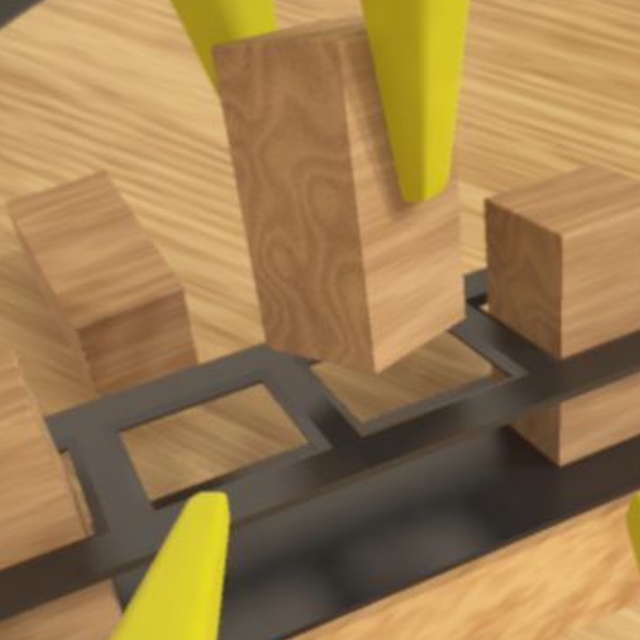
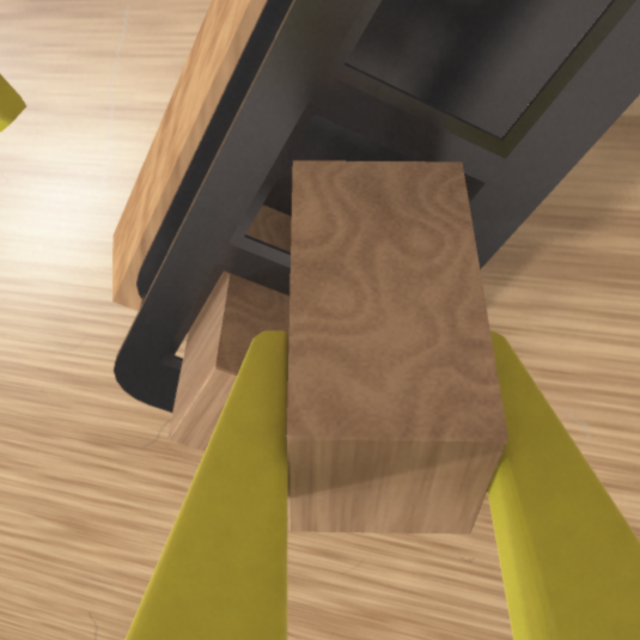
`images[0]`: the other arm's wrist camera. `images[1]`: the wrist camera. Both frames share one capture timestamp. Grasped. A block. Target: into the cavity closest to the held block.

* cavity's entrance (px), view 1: x=404, y=366
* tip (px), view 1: x=365, y=333
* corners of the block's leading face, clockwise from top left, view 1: x=266, y=348, x=357, y=299, x=465, y=319, x=376, y=375
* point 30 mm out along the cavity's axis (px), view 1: x=385, y=197
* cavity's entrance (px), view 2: x=351, y=214
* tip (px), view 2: x=371, y=221
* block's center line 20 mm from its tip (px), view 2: x=377, y=323
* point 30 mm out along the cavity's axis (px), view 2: x=349, y=350
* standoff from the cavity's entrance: 8.5 mm
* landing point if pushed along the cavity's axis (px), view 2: x=370, y=187
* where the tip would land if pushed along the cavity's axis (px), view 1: x=372, y=377
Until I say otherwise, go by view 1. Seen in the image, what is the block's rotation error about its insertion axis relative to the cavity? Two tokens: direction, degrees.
anticlockwise 26
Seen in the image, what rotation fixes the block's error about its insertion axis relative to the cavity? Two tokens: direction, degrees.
clockwise 26
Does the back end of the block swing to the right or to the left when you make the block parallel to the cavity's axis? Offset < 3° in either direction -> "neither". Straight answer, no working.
neither
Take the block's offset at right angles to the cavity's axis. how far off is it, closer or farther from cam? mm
closer, 2.4 mm
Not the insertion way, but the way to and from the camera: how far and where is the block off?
2.4 mm too close to the camera
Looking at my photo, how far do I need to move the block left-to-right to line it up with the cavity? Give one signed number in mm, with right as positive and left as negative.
+5.9 mm
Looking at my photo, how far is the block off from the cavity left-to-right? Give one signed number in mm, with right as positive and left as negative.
-5.9 mm
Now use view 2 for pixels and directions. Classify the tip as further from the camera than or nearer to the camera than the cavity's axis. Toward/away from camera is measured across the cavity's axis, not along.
nearer
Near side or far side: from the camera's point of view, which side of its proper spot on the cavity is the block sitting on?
Near side
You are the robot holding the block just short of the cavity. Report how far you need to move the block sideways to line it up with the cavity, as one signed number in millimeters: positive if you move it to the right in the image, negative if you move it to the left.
-3.2 mm
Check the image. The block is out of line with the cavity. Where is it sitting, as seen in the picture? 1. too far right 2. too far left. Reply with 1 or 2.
1
